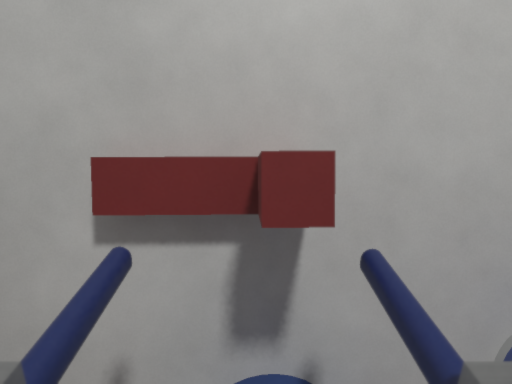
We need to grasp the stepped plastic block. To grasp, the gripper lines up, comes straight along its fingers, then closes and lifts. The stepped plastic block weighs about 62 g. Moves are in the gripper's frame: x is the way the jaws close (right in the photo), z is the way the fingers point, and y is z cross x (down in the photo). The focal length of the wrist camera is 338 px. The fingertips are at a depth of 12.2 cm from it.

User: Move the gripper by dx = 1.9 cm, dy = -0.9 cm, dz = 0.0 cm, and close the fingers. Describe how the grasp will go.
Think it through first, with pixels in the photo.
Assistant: Open fingertips: (186, 233) and (415, 236)
Their height above the table: 5.6 cm
Way in: clear.
Between the pads: nothing. They close 0.2 cm short of it.
Answer: The fingers miss it, and close on air.

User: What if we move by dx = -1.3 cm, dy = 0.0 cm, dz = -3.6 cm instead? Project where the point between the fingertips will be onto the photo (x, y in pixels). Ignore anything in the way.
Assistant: (195, 327)
